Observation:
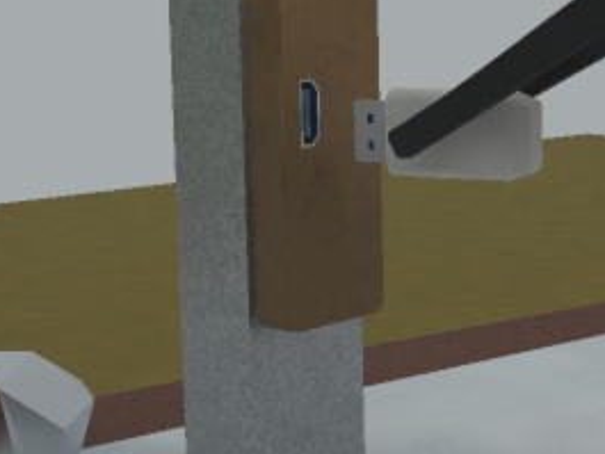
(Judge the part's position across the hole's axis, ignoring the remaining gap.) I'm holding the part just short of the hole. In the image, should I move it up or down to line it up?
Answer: up

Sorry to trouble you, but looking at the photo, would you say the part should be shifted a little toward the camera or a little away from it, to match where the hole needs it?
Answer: toward

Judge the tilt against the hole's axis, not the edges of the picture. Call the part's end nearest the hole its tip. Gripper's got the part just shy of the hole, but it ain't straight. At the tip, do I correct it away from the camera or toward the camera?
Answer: Away

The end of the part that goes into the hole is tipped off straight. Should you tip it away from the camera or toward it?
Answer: away
